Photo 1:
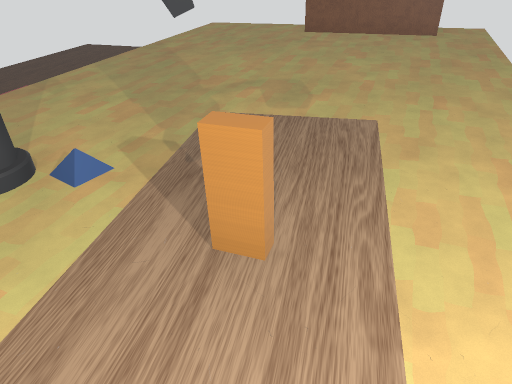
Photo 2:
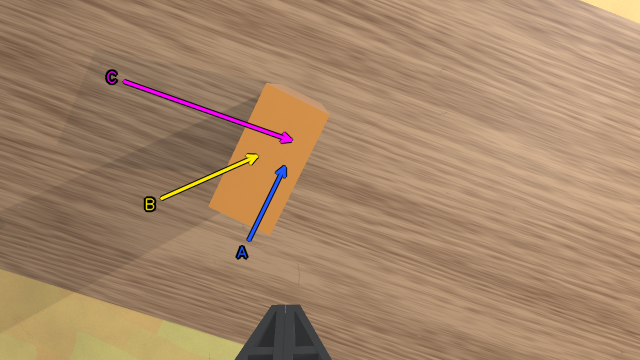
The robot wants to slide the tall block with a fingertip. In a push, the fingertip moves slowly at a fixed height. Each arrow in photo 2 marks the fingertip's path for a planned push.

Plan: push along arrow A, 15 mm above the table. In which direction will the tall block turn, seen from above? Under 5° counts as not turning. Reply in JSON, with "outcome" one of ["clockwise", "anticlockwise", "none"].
{"outcome": "anticlockwise"}
